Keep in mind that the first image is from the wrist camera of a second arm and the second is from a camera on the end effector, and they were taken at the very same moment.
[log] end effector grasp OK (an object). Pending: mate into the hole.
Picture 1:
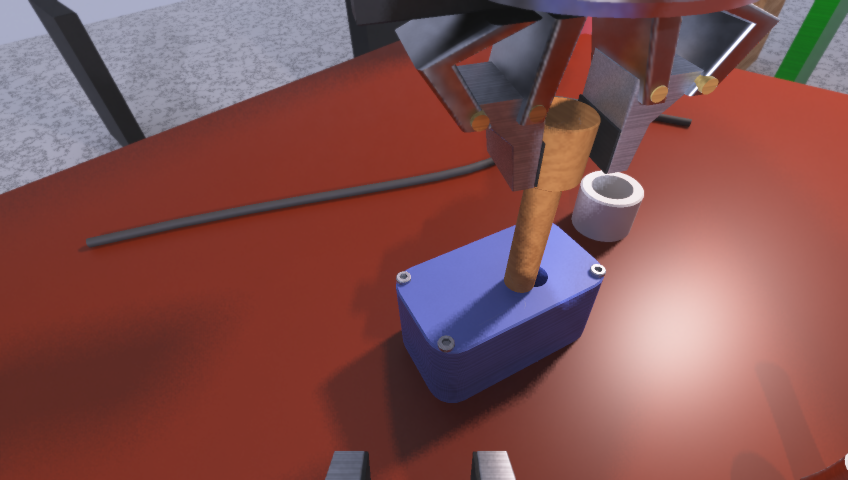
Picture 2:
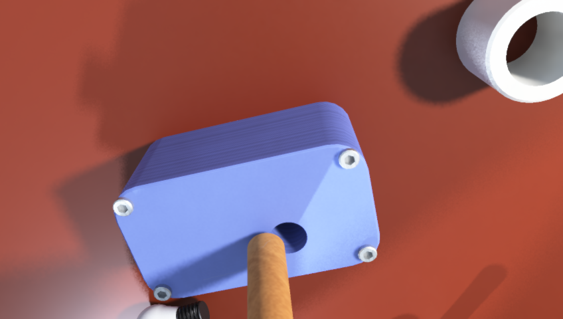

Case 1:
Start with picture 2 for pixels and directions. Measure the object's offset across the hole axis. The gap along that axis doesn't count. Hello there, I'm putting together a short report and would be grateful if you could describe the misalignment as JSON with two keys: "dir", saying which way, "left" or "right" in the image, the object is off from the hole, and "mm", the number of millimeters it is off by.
{"dir": "left", "mm": 7.7}
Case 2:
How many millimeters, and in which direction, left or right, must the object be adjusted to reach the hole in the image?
7.7 mm, right
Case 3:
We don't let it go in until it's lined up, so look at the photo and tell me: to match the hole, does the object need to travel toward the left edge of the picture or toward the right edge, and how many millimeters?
Toward the right edge, 7.7 mm
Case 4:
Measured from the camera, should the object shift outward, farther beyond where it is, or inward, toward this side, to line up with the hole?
Inward
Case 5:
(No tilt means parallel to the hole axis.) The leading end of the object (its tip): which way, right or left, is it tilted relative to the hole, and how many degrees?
Left, 4°
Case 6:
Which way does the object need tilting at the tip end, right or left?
Right
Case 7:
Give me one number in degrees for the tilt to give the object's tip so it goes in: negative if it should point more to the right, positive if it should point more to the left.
-4°
